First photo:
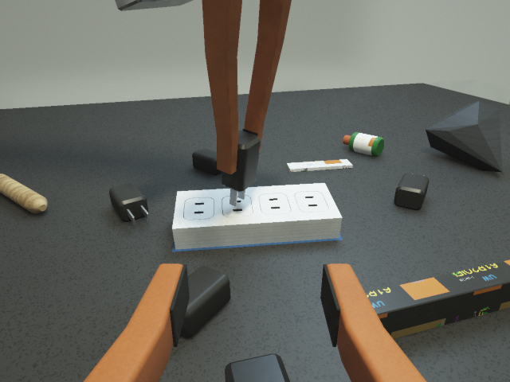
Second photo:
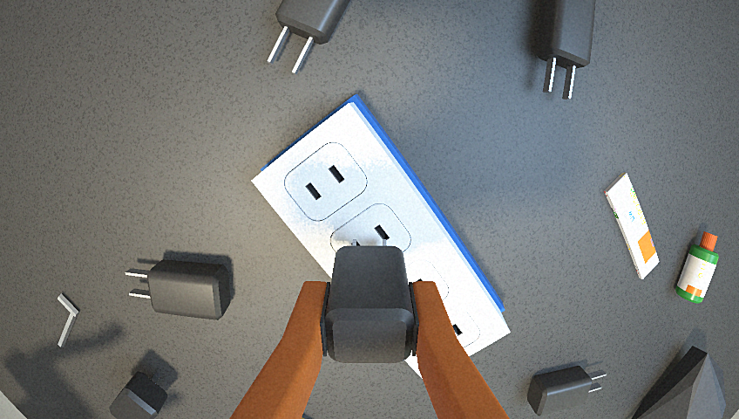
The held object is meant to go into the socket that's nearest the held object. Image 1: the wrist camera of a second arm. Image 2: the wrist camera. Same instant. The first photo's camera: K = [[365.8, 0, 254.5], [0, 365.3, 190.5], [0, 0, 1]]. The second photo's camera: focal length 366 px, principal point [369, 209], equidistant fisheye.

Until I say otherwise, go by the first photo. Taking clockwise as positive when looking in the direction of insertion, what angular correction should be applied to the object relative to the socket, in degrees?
-37°
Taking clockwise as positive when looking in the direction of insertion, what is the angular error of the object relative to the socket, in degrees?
37°
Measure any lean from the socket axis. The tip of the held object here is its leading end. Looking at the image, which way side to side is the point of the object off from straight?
Left
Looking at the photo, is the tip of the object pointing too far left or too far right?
It's pointing too far left.
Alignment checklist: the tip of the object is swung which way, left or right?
left
